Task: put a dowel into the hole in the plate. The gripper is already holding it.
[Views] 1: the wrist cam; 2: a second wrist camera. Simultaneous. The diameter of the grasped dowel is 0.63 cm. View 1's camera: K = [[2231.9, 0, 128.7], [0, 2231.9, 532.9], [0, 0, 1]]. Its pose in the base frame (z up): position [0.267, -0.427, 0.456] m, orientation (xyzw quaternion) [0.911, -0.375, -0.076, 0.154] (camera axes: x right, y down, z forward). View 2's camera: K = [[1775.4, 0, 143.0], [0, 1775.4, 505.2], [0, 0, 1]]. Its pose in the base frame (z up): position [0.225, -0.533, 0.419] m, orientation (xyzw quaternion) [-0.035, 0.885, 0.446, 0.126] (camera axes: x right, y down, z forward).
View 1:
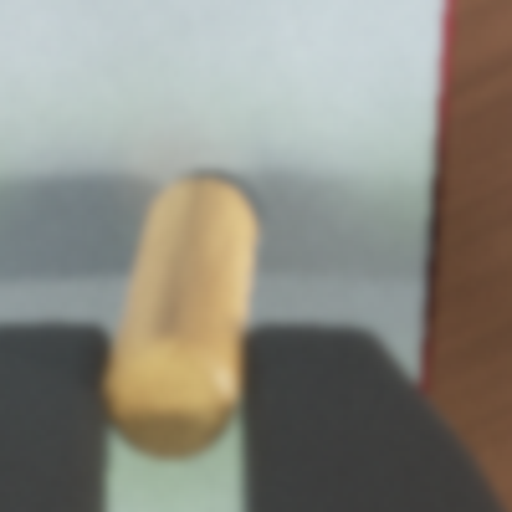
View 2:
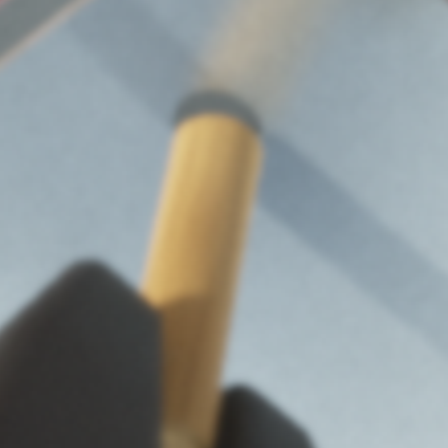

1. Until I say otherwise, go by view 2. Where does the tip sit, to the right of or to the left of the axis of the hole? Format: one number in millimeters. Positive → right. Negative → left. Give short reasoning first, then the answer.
Tip at (218, 145), hole at (217, 126)
Gap along the axis ≈ 1.5 mm
Pushed straight in, it lands at (223, 131)
Its miss has a component of 7.4 px right
Scale that way ≈ 14.02 px/mm
Offset = 7.4 / 14.02 = 0.5 mm
Answer: 0.5
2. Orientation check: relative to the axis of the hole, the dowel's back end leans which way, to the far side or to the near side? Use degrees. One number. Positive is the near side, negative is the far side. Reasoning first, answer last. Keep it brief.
If it were straight, the dowel would be seen about 44° from end-on
It's seen about 41° from end-on
Its back end leans 44 - 41 = 3° to the near side, so its tip points to the far side
Answer: 3
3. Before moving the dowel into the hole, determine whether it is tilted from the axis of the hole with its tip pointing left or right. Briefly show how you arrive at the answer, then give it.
Tip at (218, 145)
20 mm back along its center line: (178, 351)
If it were straight, that would be at (147, 351)
The difference has a component of 28.9 px right
At about 15.54 px/mm, that's 28.9 / 15.54 = 1.9 mm
Its back end leans asin(1.9 / 20) = 5° that way, so its tip points left
Answer: left
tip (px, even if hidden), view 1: (200, 227)
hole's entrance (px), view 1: (210, 222)
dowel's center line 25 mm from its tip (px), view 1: (174, 376)
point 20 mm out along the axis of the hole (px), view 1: (214, 302)
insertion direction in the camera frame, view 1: [0.02, -0.34, 0.94]
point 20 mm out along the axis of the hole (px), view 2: (146, 329)
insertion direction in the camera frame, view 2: [0.25, -0.78, 0.57]
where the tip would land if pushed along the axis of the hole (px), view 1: (200, 222)
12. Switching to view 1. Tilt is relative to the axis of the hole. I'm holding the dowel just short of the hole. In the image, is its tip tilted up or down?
Up
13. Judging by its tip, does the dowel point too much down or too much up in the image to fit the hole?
up
